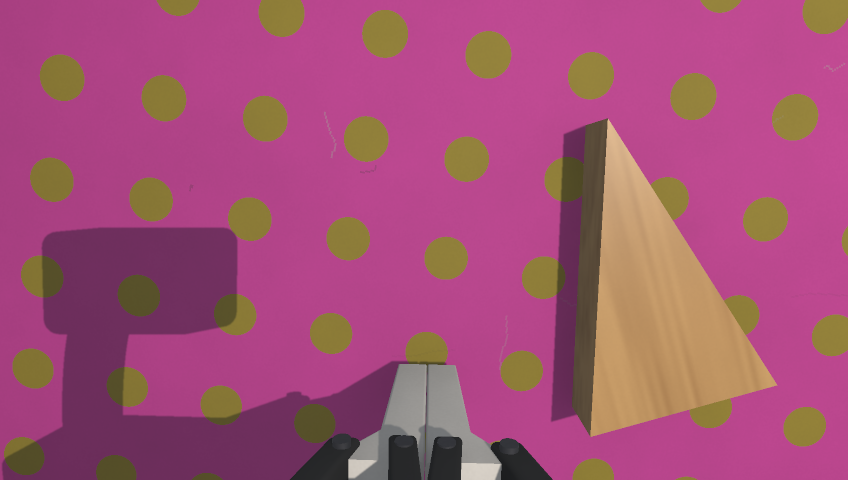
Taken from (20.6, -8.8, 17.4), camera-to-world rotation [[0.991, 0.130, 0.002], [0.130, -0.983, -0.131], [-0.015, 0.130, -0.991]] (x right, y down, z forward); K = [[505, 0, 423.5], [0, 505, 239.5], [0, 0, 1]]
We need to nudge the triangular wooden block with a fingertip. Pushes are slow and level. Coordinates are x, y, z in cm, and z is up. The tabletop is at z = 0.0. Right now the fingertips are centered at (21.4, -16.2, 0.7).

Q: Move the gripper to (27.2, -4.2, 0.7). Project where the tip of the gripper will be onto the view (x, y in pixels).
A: (658, 55)

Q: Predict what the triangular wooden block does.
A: It slides, and turns clockwise by about 20° (seen from above).

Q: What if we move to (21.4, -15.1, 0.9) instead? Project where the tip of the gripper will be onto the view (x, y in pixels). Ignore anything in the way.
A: (430, 361)
